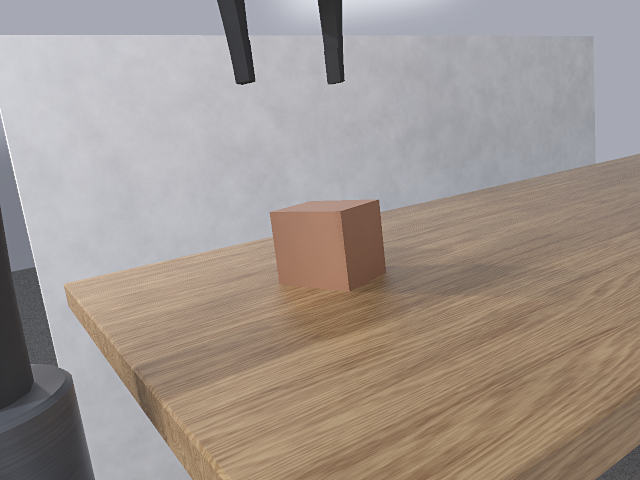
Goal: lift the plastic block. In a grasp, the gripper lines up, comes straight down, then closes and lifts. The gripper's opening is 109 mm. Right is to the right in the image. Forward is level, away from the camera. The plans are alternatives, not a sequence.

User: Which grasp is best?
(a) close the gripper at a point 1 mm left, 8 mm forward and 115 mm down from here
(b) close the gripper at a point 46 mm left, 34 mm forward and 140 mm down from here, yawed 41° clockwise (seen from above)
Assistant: (a)

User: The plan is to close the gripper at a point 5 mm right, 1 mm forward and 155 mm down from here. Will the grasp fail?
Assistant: No.

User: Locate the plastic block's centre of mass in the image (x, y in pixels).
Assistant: (328, 242)

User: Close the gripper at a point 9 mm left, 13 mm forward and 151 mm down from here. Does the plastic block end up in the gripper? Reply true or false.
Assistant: true

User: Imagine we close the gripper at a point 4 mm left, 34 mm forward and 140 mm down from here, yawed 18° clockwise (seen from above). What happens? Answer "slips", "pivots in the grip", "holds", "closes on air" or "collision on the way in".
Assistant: slips

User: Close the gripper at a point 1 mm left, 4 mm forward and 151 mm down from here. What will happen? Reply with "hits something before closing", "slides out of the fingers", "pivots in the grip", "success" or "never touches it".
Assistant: success

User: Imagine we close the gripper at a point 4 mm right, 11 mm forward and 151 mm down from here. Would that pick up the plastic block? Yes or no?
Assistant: Yes

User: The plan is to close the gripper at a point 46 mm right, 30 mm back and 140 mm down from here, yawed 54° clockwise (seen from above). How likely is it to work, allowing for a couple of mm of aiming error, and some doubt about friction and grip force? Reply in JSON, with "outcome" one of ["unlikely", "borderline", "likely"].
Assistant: {"outcome": "unlikely"}

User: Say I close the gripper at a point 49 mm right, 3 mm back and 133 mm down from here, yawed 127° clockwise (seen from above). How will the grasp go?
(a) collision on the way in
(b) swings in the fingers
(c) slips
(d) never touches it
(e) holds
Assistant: c

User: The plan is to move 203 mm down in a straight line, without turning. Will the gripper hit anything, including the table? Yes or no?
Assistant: Yes
